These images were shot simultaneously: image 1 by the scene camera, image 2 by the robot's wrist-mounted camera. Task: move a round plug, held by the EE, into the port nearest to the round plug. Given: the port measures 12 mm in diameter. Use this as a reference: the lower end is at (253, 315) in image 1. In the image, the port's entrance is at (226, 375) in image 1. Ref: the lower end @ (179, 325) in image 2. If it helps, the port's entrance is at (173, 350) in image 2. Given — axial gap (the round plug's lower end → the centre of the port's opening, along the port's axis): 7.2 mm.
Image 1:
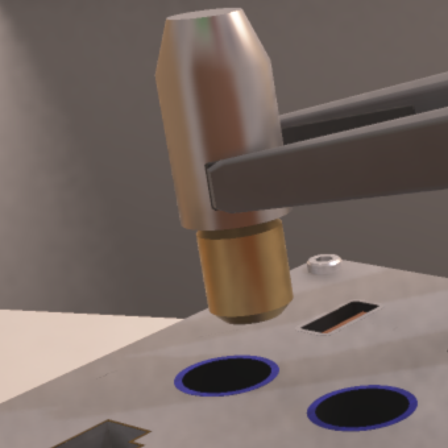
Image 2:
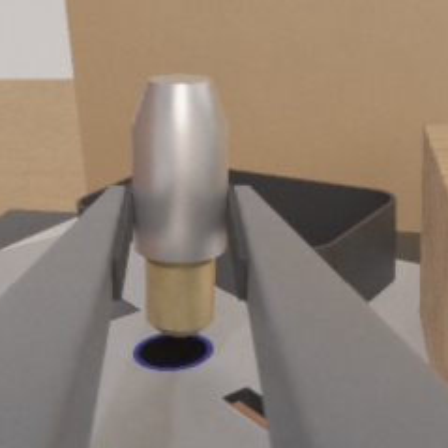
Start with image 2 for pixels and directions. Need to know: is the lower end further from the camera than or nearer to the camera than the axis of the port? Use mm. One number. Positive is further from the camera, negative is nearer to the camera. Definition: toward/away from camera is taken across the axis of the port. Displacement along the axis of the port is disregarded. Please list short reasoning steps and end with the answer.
Image 2: lower end at (179, 325), port at (173, 350)
Image 1: lower end at (253, 315), port at (226, 375)
Let g be the gap along the axis, d the offset away from image 2's camera, and s the offset to the right in image 2
s ≈ 1.5 mm
In image 2 it looks 4.0 mm out along the axis: 0.88 g + 0.47 d = 4.0
In image 1 it looks 4.5 mm across the axis (right is positive): -0.97 d - 0.23 s = 4.5
Solving: g = 7.2 mm, d = -5.0 mm
=> -5.0
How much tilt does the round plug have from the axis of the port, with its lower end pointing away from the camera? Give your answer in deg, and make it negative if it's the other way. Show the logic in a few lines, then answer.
If it were straight, the round plug would be seen about 63° from end-on
It's seen about 65° from end-on
Its rear end leans 65 - 63 = 2° further from the camera, so its lower end points nearer to the camera
=> -2
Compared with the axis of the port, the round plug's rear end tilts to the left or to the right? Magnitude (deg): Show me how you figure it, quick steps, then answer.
Lower end at (179, 325)
30 mm back along its center line: (179, 149)
If it were straight, that would be at (165, 150)
The difference has a component of 14.6 px to the right
At about 6.48 px/mm, that's 14.6 / 6.48 = 2.3 mm
Its rear end leans asin(2.3 / 30) = 4° that way, so its lower end points to the left
=> 4° right
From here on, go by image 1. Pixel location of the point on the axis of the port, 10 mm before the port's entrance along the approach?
(218, 306)
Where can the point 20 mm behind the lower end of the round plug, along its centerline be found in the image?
(229, 171)
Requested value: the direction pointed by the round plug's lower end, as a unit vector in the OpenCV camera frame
[0.11, 0.96, 0.27]
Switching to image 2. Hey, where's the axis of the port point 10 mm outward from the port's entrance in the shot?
(168, 298)
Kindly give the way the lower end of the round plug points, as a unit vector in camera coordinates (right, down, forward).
[0.00, 0.95, 0.31]
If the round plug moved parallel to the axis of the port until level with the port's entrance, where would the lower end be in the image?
(183, 364)
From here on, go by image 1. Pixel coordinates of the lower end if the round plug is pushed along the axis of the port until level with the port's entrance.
(259, 364)
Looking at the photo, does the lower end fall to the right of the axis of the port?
Yes
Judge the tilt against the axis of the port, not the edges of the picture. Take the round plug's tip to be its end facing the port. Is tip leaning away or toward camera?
toward
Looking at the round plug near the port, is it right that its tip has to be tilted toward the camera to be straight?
No
